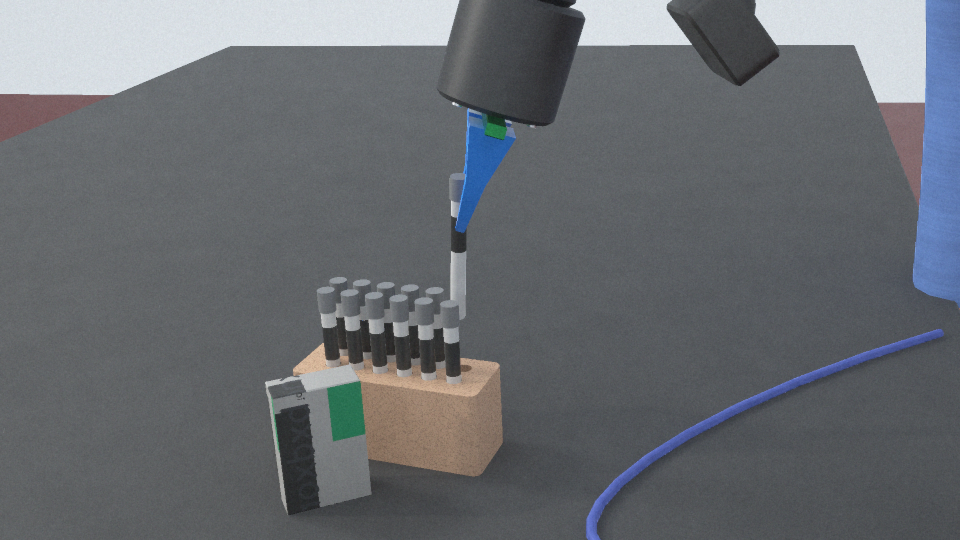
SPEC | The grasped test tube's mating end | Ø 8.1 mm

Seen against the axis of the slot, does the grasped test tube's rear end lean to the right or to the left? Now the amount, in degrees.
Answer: 3.5° right
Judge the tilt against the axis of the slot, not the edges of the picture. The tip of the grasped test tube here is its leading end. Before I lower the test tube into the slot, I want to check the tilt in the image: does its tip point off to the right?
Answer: No
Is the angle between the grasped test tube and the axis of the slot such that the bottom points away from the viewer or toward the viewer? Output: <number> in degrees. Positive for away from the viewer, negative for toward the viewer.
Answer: +5.0
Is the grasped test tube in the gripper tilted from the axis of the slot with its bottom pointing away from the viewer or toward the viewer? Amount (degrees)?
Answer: 5.0° away
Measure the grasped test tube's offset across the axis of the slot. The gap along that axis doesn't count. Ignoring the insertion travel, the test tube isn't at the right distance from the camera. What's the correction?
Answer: Move it farther from the camera.
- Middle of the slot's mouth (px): [464, 368]
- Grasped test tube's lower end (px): [457, 316]
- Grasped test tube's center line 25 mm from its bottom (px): [458, 275]
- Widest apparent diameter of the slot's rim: 16 px
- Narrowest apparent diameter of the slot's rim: 7 px
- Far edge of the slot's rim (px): [463, 364]
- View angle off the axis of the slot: 63.3°
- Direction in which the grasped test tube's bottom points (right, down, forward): [-0.02, 0.89, 0.45]
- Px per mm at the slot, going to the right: 1.8
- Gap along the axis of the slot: 32.3 mm
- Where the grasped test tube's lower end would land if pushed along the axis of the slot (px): [461, 370]
